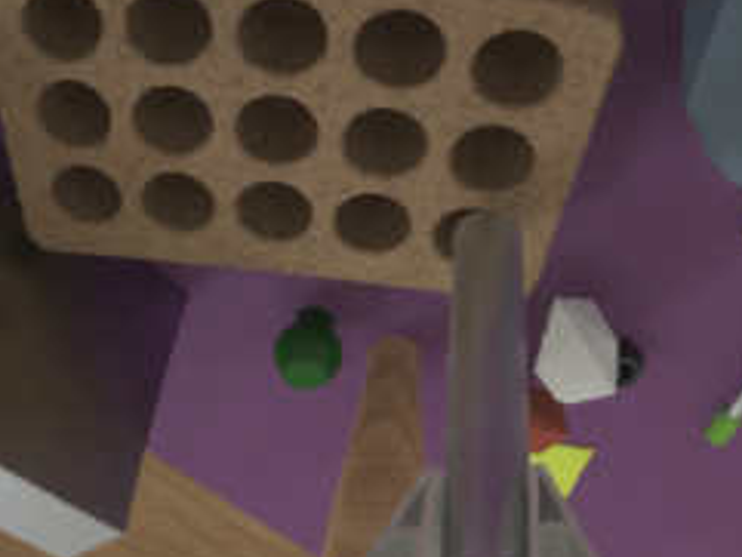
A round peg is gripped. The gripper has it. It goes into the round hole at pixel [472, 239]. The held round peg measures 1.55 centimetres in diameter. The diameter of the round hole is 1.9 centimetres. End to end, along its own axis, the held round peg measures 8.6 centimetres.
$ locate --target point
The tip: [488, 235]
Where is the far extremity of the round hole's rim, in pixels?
[471, 266]
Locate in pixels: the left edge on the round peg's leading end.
[454, 234]
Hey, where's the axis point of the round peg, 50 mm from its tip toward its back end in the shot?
[487, 412]
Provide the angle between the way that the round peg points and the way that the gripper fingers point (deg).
25°
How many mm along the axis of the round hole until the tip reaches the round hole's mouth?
8.3 mm
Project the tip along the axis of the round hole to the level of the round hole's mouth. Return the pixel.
[488, 211]
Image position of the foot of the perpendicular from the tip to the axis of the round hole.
[471, 262]
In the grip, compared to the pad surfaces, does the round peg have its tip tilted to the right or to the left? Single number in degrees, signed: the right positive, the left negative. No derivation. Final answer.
0
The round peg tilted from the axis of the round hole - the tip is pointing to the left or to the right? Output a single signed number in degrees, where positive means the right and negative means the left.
0
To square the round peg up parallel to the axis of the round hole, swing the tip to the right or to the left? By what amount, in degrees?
0°
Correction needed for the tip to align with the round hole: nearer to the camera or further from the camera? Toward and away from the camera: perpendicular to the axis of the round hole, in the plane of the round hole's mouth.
Further
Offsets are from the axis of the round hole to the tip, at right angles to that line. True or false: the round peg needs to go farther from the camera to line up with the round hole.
True
